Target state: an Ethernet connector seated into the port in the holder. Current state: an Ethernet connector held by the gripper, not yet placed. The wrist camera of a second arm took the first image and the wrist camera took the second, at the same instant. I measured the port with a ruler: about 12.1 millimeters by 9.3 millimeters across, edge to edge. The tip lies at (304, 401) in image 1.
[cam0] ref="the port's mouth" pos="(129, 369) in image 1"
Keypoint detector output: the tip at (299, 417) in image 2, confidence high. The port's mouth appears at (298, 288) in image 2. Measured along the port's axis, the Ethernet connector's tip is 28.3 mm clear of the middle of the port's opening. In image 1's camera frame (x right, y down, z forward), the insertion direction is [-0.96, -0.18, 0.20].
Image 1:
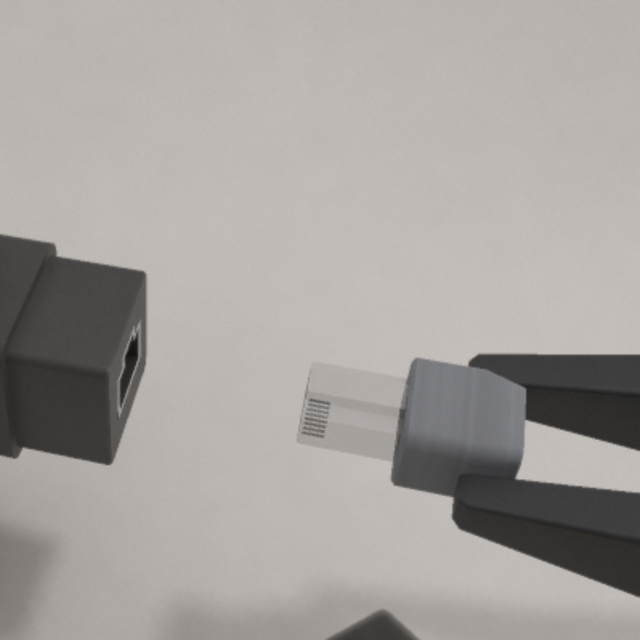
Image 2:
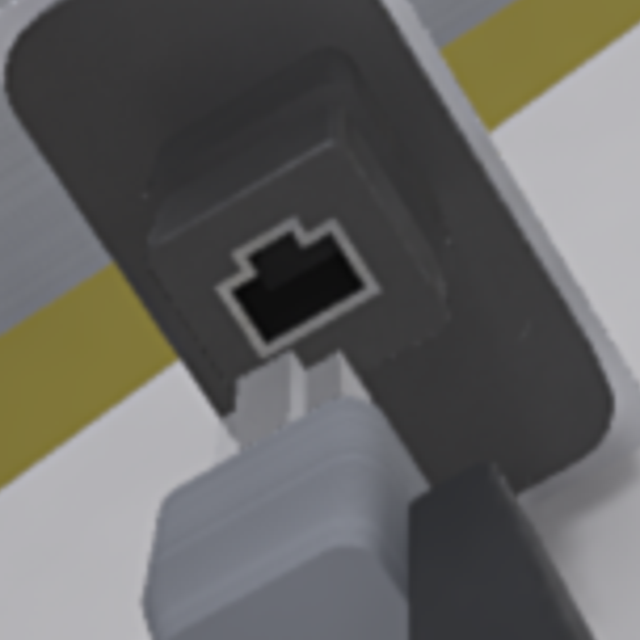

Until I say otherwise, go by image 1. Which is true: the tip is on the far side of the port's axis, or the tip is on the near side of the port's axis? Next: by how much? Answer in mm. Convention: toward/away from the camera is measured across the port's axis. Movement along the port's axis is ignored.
Far side, 0.3 mm
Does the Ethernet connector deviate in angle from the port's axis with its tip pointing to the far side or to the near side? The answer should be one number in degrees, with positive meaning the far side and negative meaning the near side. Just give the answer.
0
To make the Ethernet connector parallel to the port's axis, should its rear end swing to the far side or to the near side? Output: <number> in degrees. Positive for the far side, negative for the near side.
0
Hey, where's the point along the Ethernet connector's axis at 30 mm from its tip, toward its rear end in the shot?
(502, 439)
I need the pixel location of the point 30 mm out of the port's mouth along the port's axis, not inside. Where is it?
(314, 404)
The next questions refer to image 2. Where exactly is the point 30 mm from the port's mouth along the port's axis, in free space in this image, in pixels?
(296, 426)
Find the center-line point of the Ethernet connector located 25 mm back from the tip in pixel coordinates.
(298, 592)
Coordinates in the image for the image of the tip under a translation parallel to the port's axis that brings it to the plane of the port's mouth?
(300, 289)
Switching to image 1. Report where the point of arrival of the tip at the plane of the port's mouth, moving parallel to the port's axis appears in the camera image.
(129, 368)
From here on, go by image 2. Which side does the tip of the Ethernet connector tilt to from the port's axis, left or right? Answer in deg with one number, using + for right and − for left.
0
